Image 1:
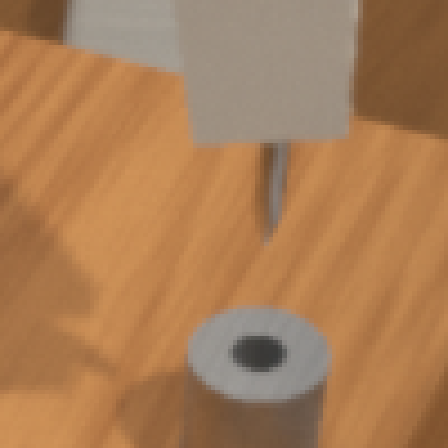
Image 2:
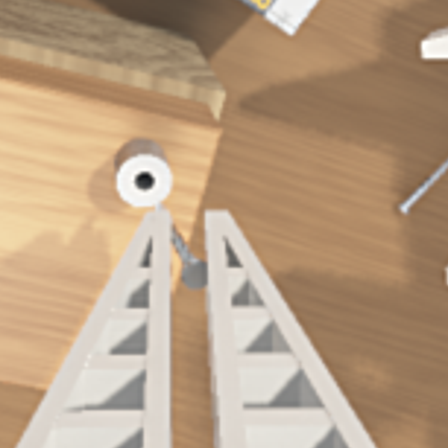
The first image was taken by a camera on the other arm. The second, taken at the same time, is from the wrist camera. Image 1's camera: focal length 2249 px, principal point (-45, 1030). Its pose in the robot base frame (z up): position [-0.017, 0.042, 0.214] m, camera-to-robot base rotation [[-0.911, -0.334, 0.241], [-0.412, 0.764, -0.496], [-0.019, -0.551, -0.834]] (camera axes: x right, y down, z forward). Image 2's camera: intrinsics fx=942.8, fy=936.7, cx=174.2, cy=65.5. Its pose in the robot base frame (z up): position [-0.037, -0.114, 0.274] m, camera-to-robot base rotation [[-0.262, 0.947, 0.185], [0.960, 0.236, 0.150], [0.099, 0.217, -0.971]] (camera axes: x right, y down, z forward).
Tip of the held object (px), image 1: (264, 246)
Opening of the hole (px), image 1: (258, 353)
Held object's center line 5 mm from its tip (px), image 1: (270, 189)
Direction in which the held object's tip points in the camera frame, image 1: [0.04, 0.45, 0.89]
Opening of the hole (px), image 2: (144, 181)
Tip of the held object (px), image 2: (157, 203)
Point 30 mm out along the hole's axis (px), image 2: (157, 244)
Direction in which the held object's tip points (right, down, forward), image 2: [-0.21, -0.22, 0.95]
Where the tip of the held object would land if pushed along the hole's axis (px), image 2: (152, 183)
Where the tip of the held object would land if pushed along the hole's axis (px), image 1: (250, 366)
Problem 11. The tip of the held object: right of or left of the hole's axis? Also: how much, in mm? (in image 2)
1 mm right
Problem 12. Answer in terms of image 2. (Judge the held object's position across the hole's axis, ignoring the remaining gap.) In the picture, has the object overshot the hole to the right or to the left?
It has overshot to the right.
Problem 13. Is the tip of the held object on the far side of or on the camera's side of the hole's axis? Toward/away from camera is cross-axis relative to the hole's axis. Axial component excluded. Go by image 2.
Far side
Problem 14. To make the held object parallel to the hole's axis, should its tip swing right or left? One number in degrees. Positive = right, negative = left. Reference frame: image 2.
6
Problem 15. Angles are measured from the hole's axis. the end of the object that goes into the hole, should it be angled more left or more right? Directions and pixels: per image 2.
right
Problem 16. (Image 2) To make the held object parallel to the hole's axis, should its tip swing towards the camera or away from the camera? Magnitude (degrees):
2° away
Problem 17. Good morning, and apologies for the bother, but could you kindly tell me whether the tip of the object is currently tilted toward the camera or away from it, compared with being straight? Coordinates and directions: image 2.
Toward
